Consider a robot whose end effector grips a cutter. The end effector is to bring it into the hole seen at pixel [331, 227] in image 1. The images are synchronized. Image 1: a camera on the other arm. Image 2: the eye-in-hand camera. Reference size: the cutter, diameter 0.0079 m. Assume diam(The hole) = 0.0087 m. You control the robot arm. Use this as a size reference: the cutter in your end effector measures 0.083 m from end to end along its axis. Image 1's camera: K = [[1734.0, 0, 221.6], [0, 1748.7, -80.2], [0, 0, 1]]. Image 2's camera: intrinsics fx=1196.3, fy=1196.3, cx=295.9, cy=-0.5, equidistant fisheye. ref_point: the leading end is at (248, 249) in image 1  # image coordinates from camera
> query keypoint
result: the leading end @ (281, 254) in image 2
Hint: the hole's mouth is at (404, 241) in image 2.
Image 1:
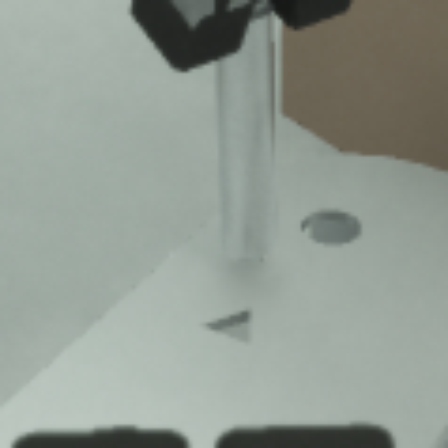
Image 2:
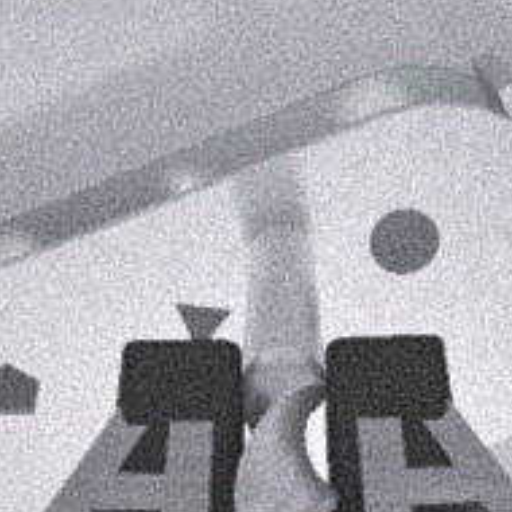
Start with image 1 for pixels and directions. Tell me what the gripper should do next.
Shift the cutter 11.5 mm right and 9.8 mm farther from the camera. Then slide it straight in.
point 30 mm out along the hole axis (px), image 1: (337, 38)
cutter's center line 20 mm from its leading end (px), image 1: (245, 120)
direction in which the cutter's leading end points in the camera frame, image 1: [0.03, 0.92, 0.39]
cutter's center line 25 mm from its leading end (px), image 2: (283, 336)
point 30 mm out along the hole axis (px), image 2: (441, 345)
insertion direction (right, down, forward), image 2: [-0.04, -0.15, 0.99]
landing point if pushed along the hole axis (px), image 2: (280, 247)
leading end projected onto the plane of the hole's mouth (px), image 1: (248, 264)
